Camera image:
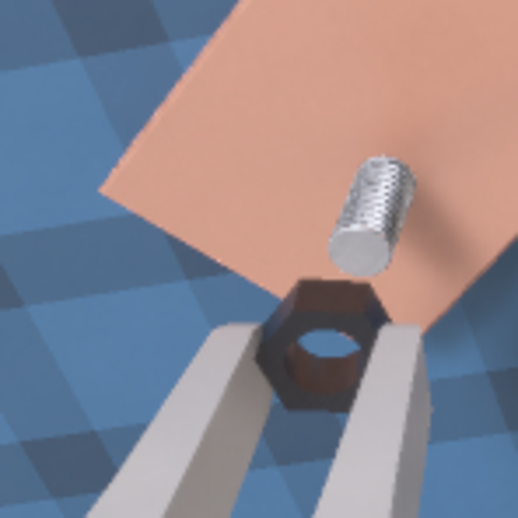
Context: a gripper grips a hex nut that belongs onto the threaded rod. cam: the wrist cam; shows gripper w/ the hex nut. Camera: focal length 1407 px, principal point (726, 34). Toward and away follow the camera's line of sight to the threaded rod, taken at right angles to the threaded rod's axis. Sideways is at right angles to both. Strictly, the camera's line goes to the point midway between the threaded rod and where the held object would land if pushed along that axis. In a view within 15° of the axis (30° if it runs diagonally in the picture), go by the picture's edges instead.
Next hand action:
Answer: Tilt the hex nut's tail end 5.7 degrees left and 9.3 degrees away from the camera, pivoting on its leading end. Then push it straight on.
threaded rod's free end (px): (359, 252)
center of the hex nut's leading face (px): (331, 326)
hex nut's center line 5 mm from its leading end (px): (325, 362)
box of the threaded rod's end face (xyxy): [327, 227, 391, 277]
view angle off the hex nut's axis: 34.2 degrees
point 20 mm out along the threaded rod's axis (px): (300, 411)
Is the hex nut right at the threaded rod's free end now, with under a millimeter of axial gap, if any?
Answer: no
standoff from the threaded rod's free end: 10.1 mm
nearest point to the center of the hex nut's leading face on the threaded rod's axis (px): (331, 327)
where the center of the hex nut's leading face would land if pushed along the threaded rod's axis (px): (359, 252)
